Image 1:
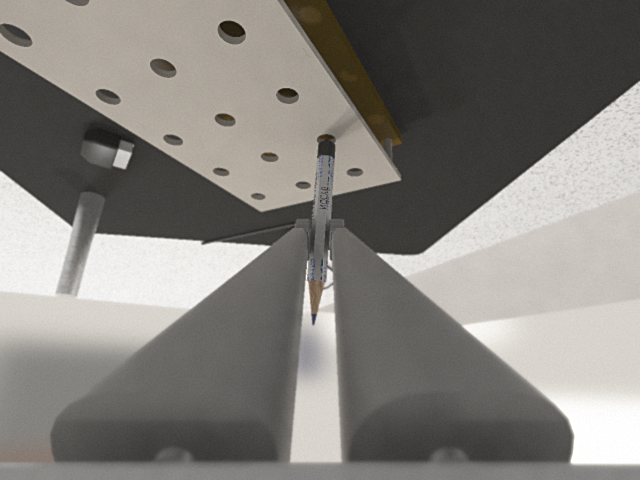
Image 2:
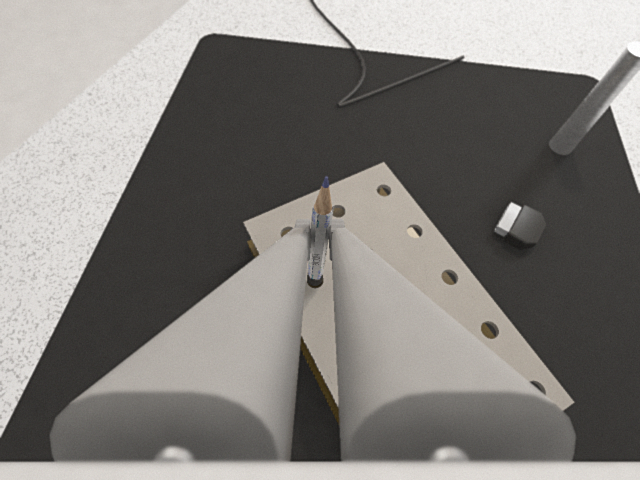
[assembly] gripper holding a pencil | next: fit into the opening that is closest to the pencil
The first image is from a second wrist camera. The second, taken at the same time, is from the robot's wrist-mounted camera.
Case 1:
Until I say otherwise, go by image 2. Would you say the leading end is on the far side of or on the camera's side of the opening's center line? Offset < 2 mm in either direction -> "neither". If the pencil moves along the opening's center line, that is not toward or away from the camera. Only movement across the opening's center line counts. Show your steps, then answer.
Image 2: leading end at (314, 279), opening at (315, 280)
Image 1: leading end at (327, 143), opening at (326, 140)
Let g be the gap along the axis, d the offset away from image 2's camera, and s the offset to the right in image 2
s ≈ -0.4 mm
In image 2 it looks 0.3 mm out along the axis: 0.38 g + 0.92 d = 0.3
In image 1 it looks 1.8 mm out along the axis: 0.82 g + 0.58 d = 1.8
Solving: g = 2.8 mm, d = -0.8 mm
Final answer: neither
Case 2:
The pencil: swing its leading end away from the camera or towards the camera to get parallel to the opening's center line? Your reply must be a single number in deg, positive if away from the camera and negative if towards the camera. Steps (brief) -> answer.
If it were straight, the pencil would be seen about 23° from end-on
It's seen about 25° from end-on
Its rear end leans 25 - 23 = 2° away from the camera, so its leading end points towards the camera
Final answer: 2
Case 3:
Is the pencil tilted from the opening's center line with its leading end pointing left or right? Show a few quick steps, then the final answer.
Leading end at (314, 279)
50 mm back along its center line: (320, 231)
If it were straight, that would be at (315, 235)
The difference has a component of 5.1 px right
At about 2.27 px/mm, that's 5.1 / 2.27 = 2.2 mm
Its rear end leans asin(2.2 / 50) = 3° that way, so its leading end points left
Final answer: Left
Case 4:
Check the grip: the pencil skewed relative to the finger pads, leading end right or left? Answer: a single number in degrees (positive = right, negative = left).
-4
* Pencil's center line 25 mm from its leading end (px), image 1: (323, 190)
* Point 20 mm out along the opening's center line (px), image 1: (325, 175)
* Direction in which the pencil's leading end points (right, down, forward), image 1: [0.07, -0.95, 0.32]
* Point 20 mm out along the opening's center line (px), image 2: (315, 265)
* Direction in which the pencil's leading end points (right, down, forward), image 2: [-0.07, 0.52, 0.85]
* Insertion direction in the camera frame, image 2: [-0.02, 0.49, 0.87]
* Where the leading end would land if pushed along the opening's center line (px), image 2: (314, 281)
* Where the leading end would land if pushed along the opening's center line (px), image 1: (327, 139)
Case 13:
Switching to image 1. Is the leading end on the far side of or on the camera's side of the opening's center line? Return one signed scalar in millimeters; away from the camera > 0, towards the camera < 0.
-0.8
